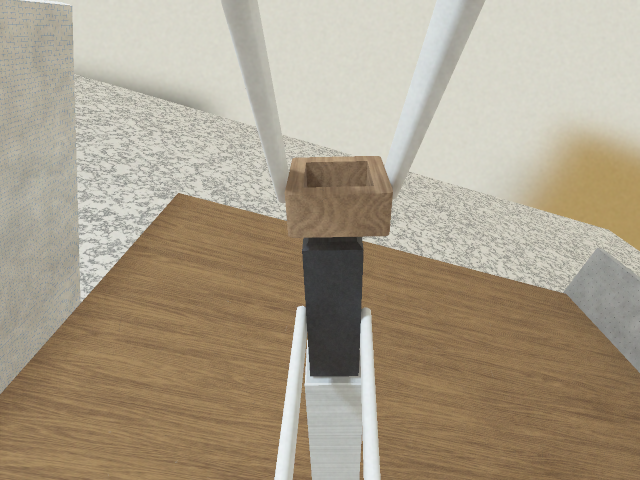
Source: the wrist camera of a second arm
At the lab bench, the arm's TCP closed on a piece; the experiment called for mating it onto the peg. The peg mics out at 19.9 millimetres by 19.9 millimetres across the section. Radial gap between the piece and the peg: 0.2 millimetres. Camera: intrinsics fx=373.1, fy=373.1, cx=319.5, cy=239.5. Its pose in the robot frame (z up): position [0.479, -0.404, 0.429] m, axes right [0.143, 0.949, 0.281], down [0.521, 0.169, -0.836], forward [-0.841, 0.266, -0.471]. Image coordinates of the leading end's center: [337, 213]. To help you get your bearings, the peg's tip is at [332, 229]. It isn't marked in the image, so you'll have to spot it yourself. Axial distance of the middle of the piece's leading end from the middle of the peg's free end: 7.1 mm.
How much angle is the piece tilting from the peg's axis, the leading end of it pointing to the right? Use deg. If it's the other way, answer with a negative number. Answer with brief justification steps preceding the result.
Leading end at [337, 213]
10 mm back along its center line: [337, 185]
If it were straight, that would be at [337, 185]
The difference has a component of 0.0 px to the left
At about 3.19 px/mm, that's 0.0 / 3.19 = 0.0 mm
Its back end leans asin(0.0 / 10) = 0° that way
Answer: 0
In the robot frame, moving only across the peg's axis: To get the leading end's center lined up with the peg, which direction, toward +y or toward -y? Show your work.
Move to the right ≈ -1.8 mm, along [0.17, 0.94, 0.31]
Move away from the viewer ≈ 1.8 mm, along [-0.99, 0.16, 0.05]
y: -1.8 × 0.94 + 1.8 × 0.16 = -1.4 mm
Answer: -y
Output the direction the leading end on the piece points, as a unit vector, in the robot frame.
[0.00, 0.31, -0.95]
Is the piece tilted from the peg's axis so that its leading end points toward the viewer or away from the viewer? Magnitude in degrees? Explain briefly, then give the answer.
Leading end at [337, 213]
10 mm back along its center line: [337, 185]
If it were straight, that would be at [337, 185]
The difference has a component of 0.0 px away from the viewer
At about 1.3 px/mm, that's 0.0 / 1.3 = 0.0 mm
Its back end leans asin(0.0 / 10) = 0° that way
Answer: 0°
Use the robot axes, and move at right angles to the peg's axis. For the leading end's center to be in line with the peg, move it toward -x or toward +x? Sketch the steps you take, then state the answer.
Move to the right ≈ -1.8 mm, along [0.17, 0.94, 0.31]
Move away from the viewer ≈ 1.8 mm, along [-0.99, 0.16, 0.05]
x: -1.8 × 0.17 + 1.8 × -0.99 = -2.1 mm
Answer: -x
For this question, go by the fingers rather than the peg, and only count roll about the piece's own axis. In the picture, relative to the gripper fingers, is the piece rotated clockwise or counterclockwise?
It's rotated clockwise.
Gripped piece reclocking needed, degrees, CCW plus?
+2°
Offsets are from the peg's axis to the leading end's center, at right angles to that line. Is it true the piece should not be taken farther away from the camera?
No
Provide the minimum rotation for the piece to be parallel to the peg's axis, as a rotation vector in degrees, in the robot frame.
[0, 0, 0]
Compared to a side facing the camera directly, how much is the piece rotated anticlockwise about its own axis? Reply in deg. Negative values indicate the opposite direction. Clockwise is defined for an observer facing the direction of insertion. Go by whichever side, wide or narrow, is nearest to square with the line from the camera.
1
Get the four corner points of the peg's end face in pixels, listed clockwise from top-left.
[310, 218], [354, 217], [357, 241], [308, 242]
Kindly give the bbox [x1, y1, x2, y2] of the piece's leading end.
[287, 193, 390, 238]
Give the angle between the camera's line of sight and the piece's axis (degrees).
62°
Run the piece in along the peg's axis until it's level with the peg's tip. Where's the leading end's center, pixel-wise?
[337, 232]
